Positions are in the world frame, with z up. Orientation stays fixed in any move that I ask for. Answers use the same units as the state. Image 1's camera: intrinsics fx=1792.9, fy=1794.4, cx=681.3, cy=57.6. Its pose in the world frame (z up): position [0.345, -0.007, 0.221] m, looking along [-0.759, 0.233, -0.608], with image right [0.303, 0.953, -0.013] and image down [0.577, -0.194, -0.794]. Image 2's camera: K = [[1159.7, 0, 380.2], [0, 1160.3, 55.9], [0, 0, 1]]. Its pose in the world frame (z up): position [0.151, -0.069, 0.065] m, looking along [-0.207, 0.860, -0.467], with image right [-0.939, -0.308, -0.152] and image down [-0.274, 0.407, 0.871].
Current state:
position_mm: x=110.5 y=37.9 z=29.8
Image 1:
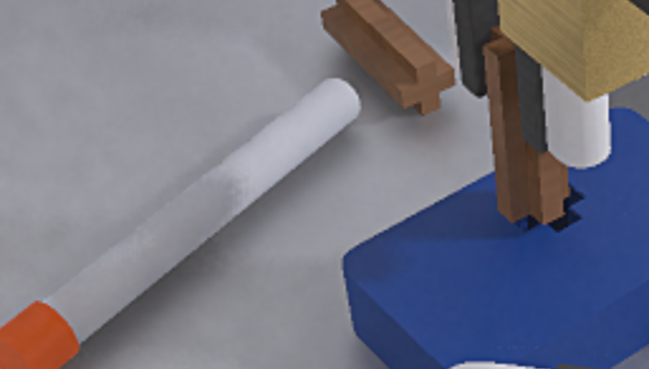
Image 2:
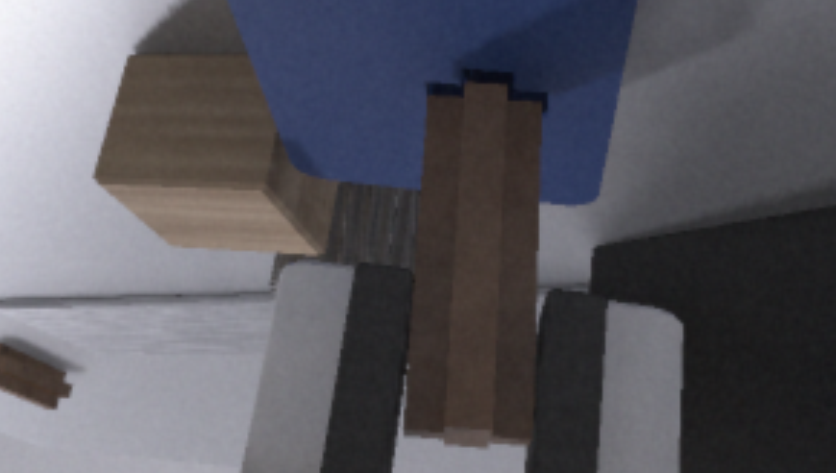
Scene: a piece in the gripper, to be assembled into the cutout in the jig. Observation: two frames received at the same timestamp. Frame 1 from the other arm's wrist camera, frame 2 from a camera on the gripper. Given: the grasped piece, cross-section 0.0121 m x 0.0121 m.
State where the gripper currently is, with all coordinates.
x=110.5 y=37.9 z=29.8
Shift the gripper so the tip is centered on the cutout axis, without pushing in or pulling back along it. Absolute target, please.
x=109.3 y=40.3 z=29.8
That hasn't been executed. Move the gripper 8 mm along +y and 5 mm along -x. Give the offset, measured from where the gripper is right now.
x=-5.0 y=8.0 z=0.0
